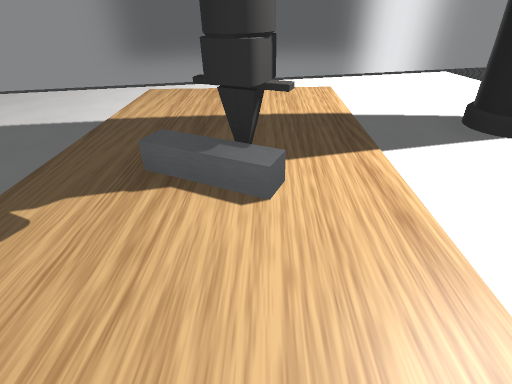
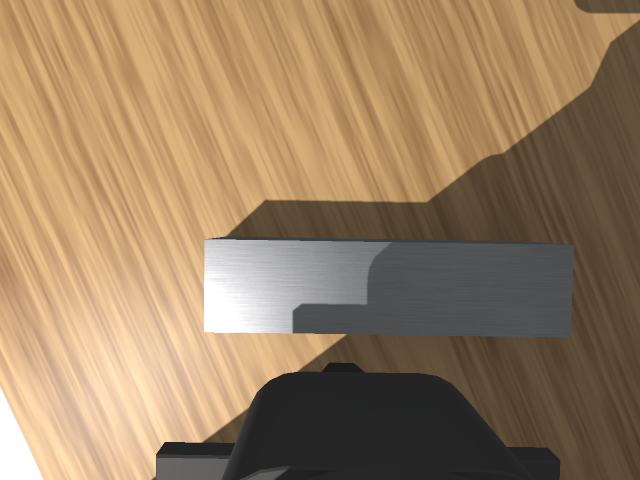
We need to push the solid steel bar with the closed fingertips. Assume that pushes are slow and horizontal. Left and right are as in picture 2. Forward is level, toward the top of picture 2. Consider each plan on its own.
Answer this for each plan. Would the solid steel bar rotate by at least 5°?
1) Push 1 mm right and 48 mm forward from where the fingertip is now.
Yes
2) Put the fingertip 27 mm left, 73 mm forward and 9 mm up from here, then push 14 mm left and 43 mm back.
Yes
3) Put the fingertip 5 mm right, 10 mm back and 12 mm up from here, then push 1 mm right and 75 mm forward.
Yes
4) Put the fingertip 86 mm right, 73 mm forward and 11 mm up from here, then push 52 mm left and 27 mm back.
Yes
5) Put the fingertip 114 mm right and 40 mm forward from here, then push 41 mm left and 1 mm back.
No
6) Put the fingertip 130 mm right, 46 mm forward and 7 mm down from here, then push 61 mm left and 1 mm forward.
No
